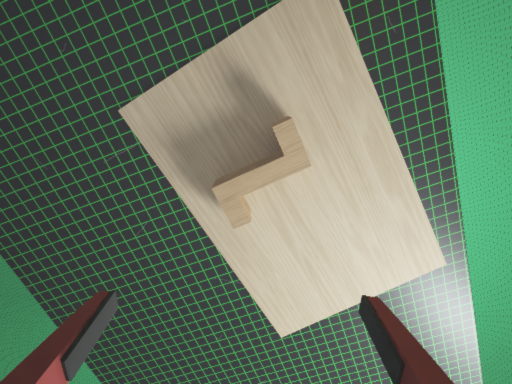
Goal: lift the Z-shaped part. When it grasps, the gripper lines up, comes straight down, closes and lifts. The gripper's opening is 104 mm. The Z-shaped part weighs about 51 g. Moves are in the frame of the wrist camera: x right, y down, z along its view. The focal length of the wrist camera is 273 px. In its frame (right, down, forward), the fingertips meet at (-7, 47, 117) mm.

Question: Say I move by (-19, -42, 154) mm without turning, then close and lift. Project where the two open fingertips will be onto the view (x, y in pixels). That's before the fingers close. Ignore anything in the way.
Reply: (177, 195) and (282, 198)

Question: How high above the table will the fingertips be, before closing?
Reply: 22 mm

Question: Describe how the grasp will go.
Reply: It's held firmly, and lifts cleanly.
